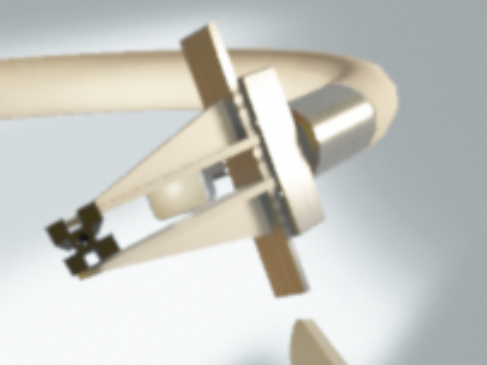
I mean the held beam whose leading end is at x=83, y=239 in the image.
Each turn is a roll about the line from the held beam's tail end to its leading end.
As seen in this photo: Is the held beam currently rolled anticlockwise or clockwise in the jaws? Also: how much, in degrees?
7° anticlockwise

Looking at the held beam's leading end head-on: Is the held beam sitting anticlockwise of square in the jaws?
yes
